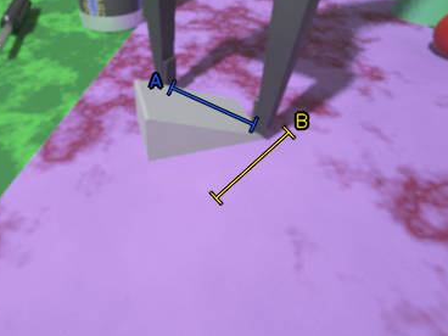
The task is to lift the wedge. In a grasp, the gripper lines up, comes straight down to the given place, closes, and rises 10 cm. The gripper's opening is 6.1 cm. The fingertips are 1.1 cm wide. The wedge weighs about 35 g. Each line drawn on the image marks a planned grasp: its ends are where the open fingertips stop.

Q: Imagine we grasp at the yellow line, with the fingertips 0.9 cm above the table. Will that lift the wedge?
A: No.
